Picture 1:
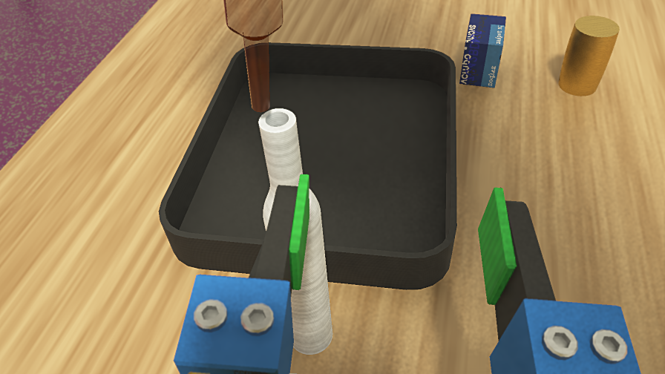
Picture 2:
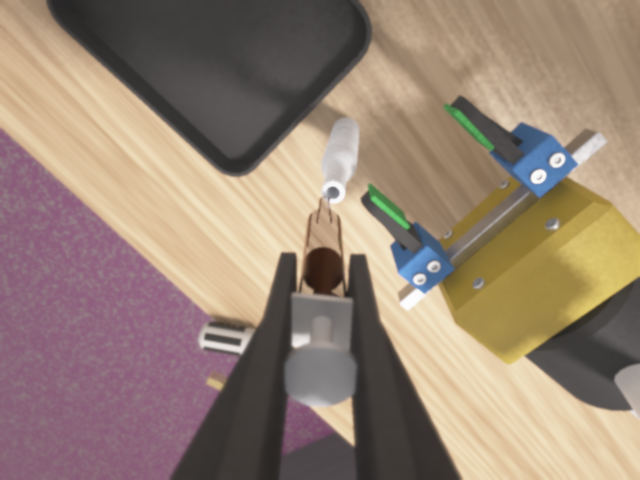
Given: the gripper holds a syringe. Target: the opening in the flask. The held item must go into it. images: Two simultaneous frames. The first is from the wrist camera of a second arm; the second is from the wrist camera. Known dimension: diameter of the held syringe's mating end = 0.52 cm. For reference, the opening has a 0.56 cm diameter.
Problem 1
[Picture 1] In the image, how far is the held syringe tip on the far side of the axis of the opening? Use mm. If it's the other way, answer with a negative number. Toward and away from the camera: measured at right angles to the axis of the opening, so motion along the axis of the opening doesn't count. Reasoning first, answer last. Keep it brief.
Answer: Picture 1: leading end at (260, 106), opening at (277, 119)
Picture 2: leading end at (324, 201), opening at (332, 192)
Let g be the gap along the axis, d the offset away from picture 1's camera, and s the offset to the right in picture 1
s ≈ -3.2 mm
In picture 1 it looks 3.5 mm out along the axis: 0.78 g + 0.62 d + 0.01 s = 3.5
In picture 2 it looks -2.4 mm across the axis (right is positive): -0.96 d + 0.27 s = -2.4
Solving: g = 3.3 mm, d = 1.6 mm
Answer: 1.6

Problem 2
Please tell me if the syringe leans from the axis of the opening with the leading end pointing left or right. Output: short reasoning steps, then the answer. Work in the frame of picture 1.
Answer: Leading end at (260, 106)
20 mm back along its center line: (255, 30)
If it were straight, that would be at (246, 28)
The difference has a component of 8.2 px right
At about 4.9 px/mm, that's 8.2 / 4.9 = 1.7 mm
Its back end leans asin(1.7 / 20) = 5° that way, so its leading end points left
Answer: Left

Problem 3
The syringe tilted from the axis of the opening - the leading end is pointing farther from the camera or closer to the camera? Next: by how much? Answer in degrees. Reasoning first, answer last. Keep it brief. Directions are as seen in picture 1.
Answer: If it were straight, the syringe would be seen about 53° from end-on
It's seen about 50° from end-on
Its back end leans 53 - 50 = 3° closer to the camera, so its leading end points farther from the camera
Answer: 3° farther

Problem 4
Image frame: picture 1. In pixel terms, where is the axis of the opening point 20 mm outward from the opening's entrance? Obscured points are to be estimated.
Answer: (265, 44)

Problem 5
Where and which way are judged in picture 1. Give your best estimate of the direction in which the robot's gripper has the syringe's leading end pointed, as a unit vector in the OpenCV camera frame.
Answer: [-0.04, 0.66, 0.75]

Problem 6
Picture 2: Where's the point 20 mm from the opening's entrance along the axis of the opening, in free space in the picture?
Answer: (328, 214)

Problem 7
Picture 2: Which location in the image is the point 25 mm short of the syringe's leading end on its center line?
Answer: (324, 227)

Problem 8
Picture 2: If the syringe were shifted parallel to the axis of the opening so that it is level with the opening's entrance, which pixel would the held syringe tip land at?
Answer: (325, 197)

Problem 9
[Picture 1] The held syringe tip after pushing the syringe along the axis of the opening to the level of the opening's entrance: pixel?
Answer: (262, 117)
